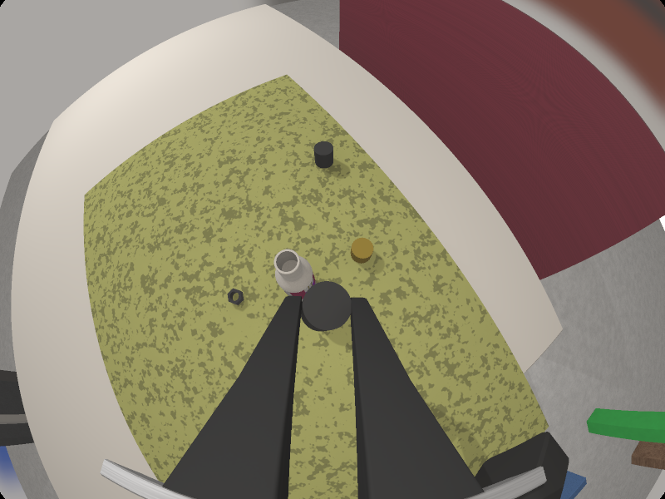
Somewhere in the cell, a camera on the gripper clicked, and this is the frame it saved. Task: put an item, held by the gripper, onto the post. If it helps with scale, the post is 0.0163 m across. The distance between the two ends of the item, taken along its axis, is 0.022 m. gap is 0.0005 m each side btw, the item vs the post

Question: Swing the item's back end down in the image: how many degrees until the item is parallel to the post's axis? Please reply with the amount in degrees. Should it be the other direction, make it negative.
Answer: -1
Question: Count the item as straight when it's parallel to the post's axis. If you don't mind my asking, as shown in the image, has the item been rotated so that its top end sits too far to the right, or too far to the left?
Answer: Its top end sits 10° too far to the right.
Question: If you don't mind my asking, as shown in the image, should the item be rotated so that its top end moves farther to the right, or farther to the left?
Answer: Its top end should move 10° farther to the left.
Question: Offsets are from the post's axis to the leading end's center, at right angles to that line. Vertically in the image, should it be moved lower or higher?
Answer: Higher
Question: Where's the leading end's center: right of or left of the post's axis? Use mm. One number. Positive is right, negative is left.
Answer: 22.3
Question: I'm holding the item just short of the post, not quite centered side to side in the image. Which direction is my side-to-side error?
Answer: Rightward.
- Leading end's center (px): [320, 310]
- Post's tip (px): [286, 261]
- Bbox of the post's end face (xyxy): [273, 249, 299, 274]
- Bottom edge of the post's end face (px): [286, 274]
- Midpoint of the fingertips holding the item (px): [326, 300]
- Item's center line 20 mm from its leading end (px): [326, 306]
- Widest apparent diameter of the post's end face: 26 px
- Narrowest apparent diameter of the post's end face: 25 px
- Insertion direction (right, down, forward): [0.01, 0.35, 0.94]
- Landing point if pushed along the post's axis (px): [322, 315]
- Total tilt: 10 degrees
